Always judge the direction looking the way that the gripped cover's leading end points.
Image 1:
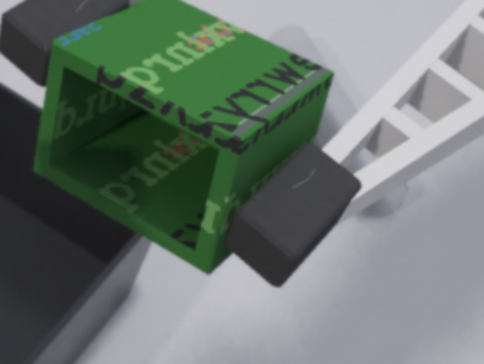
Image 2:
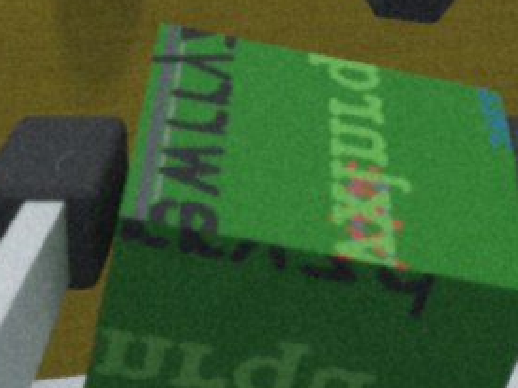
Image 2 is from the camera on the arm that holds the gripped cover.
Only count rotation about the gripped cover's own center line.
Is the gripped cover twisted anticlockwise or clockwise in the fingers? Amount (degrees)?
Clockwise, 14°
